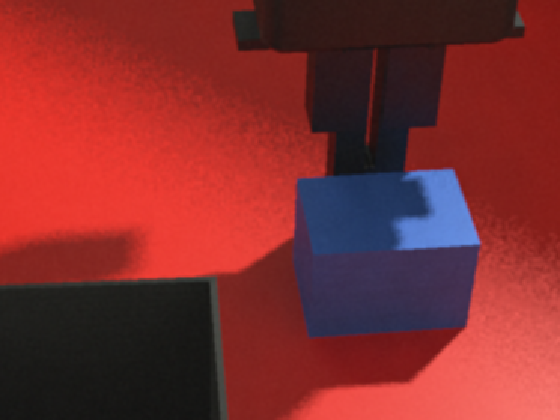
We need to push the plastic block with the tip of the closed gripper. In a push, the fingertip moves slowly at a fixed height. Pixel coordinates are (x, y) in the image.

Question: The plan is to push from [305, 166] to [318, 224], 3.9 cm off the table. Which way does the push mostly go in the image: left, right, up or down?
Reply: down

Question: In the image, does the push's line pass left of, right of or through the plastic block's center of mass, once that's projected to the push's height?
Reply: Left of it

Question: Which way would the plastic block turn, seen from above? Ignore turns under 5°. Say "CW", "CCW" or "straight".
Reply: CCW
